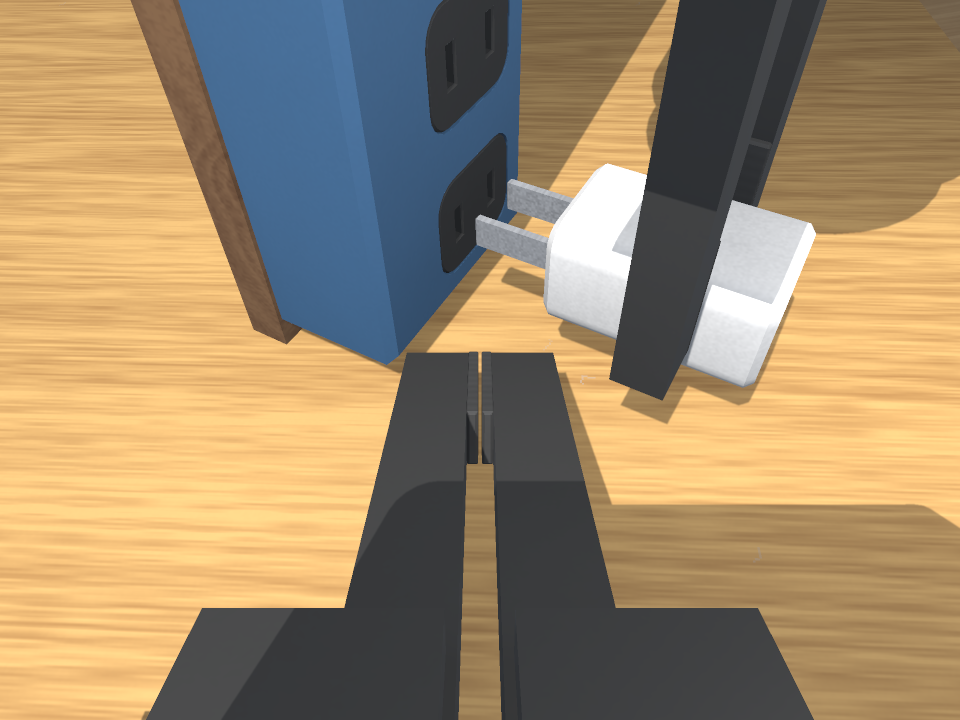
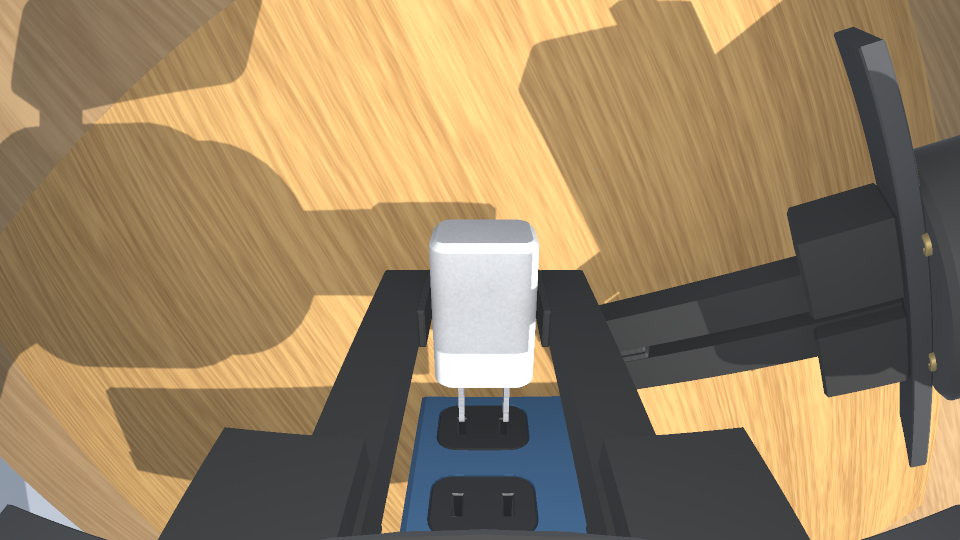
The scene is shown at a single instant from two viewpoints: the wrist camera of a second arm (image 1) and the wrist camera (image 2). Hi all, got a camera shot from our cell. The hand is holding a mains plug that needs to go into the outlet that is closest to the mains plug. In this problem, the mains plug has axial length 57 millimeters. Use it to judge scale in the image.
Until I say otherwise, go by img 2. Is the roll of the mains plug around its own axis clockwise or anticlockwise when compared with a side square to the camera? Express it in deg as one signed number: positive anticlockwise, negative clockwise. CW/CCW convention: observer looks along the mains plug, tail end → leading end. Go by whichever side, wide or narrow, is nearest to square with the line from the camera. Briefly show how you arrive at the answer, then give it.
Across its leading end, its midline runs from (459, 415) to (507, 415)
Square to the camera, that would run from (459, 415) to (507, 415)
So it's rolled about 0°
Answer: 0
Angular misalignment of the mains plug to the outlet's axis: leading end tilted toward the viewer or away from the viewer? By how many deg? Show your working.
If it were straight, the mains plug would be seen about 52° from end-on
It's seen about 51° from end-on
Its tail end leans 52 - 51 = 1° toward the viewer, so its leading end points away from the viewer
Answer: Away, 1°
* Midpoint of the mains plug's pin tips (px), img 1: (492, 210)
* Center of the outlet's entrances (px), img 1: (475, 204)
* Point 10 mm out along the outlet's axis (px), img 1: (520, 219)
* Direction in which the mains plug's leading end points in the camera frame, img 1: [-0.87, -0.36, 0.33]
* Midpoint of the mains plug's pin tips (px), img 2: (483, 415)
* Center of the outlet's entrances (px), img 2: (483, 426)
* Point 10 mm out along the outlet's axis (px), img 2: (483, 399)
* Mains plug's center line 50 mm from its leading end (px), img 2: (484, 256)
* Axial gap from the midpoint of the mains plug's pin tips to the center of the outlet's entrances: 4.0 mm
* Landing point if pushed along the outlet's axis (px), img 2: (483, 426)
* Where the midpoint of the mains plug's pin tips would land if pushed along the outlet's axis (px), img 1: (475, 205)
